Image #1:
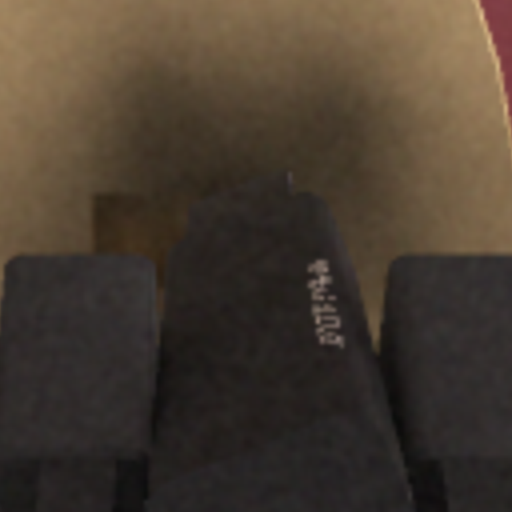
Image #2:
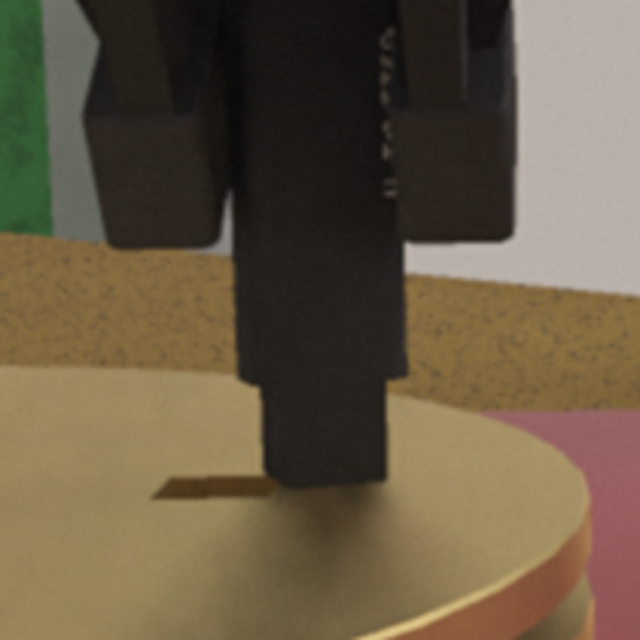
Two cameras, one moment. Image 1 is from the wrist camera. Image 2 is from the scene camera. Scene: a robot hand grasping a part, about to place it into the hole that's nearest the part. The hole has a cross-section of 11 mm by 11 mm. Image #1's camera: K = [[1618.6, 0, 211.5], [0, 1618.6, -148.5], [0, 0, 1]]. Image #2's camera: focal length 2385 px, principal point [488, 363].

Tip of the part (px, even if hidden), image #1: [257, 231]
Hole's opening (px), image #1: [149, 251]
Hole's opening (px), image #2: [218, 487]
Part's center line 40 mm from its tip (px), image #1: [274, 432]
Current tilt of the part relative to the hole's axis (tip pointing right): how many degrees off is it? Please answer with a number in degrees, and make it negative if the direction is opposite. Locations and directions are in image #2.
0
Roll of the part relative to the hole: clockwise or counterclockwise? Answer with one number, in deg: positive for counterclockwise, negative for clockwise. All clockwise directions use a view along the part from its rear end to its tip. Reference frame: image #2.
22
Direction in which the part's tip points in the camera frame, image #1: [0.00, -0.10, 1.00]
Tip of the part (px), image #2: [325, 478]
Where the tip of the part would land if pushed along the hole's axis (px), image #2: [325, 481]
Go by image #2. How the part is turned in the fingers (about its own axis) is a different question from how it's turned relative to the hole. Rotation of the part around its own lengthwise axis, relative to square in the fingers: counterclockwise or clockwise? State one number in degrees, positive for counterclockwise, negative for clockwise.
22
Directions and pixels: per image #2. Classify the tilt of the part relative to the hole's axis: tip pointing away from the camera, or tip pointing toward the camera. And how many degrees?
Toward, 1°
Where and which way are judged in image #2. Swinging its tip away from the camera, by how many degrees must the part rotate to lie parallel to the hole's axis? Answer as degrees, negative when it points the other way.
1
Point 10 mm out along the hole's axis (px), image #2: [213, 381]
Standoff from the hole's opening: 0.3 mm
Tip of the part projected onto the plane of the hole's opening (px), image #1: [256, 230]
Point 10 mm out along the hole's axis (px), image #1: [145, 294]
